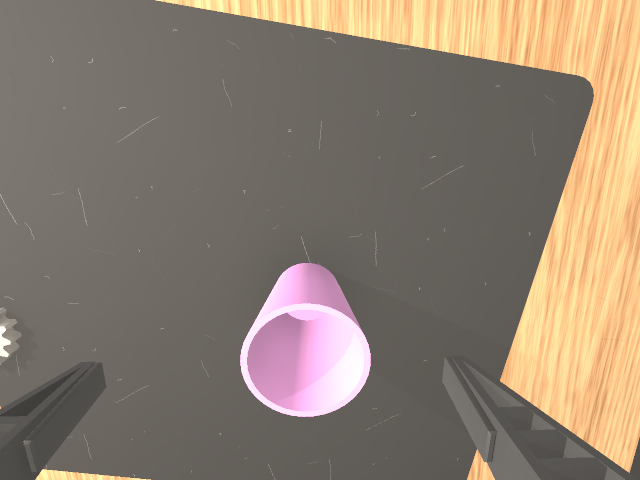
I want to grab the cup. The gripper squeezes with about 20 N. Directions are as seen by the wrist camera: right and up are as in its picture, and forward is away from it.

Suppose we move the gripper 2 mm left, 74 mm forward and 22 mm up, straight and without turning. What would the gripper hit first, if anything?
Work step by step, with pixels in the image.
Path of the gripper's tip: (275, 371) to (290, 269)
Height above the table: 176 mm to 99 mm
Nothing is in the way.
Answer: Nothing

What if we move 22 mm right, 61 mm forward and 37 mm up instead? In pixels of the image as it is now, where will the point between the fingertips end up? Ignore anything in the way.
(343, 237)
